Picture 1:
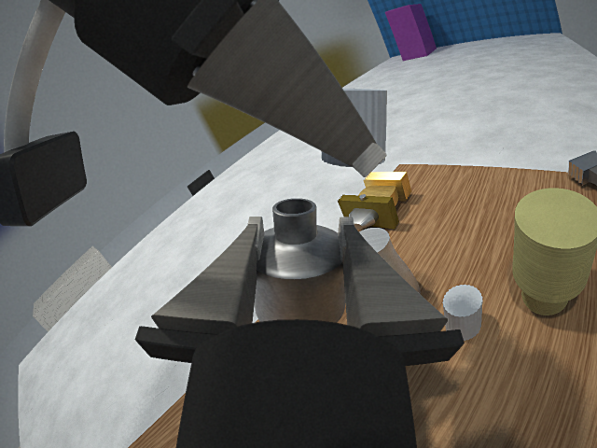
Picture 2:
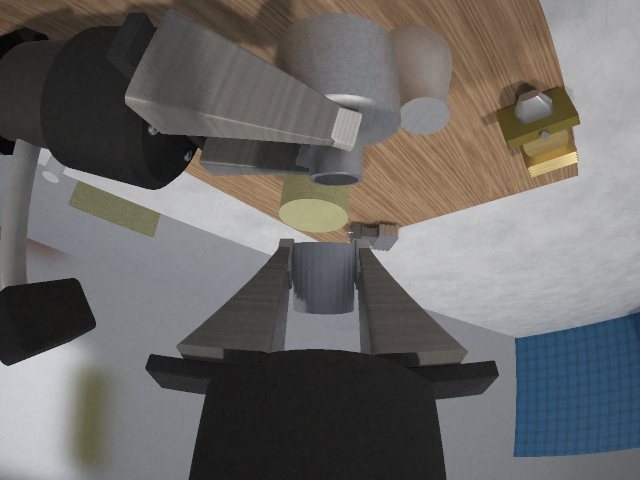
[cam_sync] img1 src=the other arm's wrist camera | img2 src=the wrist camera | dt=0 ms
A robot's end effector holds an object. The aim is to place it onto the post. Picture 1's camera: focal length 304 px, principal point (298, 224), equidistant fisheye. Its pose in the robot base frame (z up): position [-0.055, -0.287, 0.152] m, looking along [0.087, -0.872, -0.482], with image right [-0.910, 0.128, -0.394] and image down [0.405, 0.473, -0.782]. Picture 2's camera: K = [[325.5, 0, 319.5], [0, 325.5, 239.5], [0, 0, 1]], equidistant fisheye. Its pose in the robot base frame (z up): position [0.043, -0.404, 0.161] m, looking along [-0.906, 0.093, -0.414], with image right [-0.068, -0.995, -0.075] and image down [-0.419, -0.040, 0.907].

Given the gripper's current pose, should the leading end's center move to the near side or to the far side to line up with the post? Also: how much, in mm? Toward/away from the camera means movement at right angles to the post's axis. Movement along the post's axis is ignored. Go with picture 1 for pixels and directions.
far side, 0.9 mm
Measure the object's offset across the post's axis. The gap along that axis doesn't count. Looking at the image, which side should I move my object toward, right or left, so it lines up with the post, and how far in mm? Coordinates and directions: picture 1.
Left, 23.5 mm
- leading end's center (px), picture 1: (353, 158)
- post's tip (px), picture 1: (294, 206)
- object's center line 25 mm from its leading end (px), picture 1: (353, 92)
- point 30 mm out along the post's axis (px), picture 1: (290, 133)
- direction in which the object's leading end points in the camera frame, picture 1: [0.05, 0.89, 0.45]
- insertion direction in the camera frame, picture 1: [0.05, 0.89, 0.45]
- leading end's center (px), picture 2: (324, 243)
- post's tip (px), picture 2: (336, 180)
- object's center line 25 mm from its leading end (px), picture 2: (323, 306)
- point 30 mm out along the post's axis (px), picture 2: (335, 270)
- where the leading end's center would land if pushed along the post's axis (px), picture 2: (325, 194)
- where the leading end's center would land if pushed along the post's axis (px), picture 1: (352, 206)
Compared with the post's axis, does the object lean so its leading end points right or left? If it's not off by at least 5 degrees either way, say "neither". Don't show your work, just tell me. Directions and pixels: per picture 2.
neither
